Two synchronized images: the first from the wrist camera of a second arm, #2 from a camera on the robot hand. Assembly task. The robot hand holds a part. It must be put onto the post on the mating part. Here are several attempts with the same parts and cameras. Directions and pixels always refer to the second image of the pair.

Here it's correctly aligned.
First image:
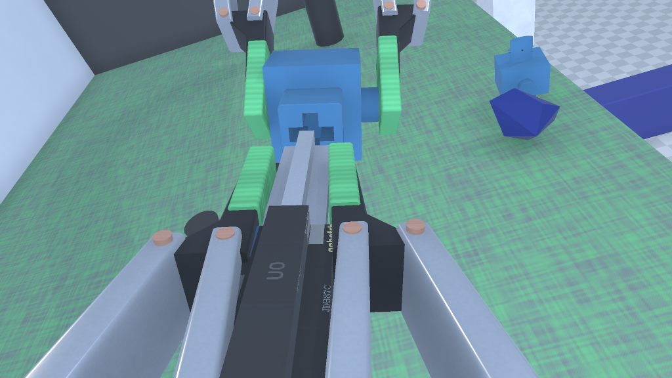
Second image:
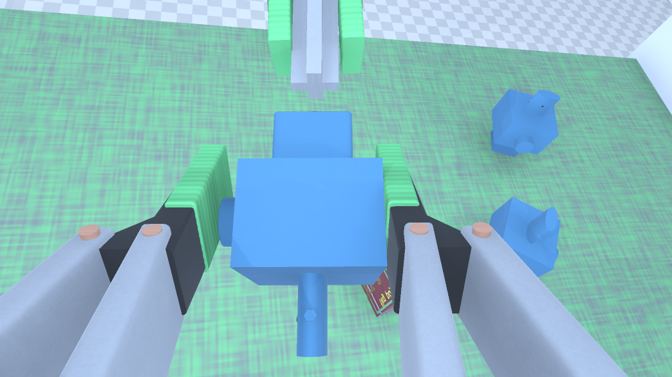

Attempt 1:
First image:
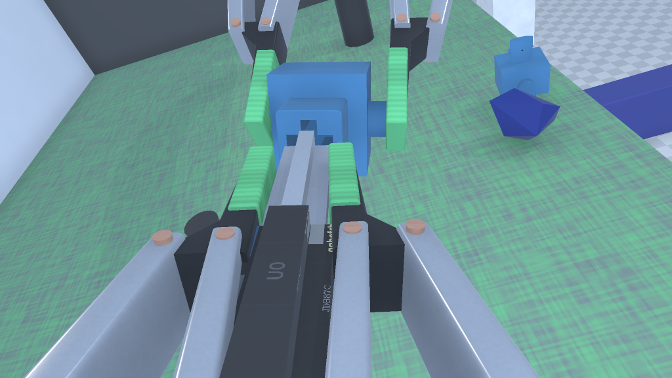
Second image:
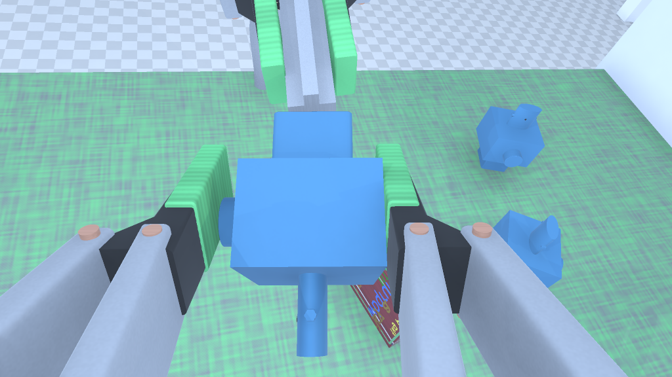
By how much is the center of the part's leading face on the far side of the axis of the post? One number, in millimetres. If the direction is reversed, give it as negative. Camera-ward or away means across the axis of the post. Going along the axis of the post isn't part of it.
0
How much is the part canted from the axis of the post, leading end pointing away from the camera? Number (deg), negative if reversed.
-5
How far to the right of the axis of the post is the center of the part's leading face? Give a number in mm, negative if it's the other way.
0

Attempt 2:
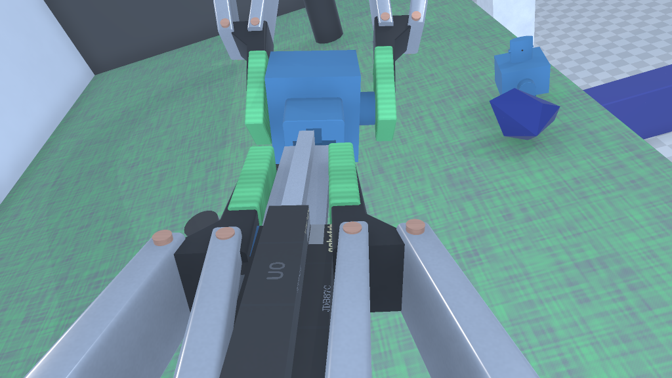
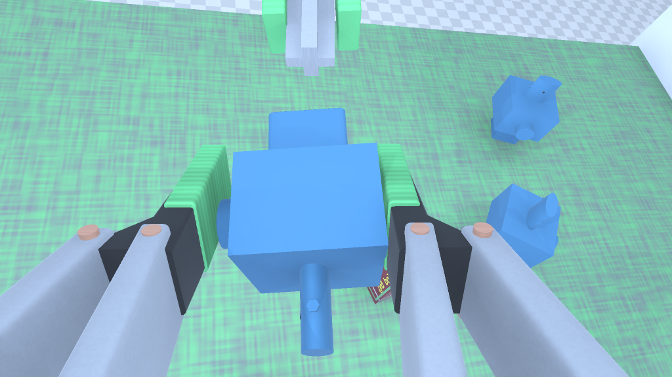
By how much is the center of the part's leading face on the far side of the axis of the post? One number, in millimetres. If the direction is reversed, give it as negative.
+9
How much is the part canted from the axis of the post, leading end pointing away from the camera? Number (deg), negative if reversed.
+8
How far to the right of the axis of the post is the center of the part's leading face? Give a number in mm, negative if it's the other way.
0
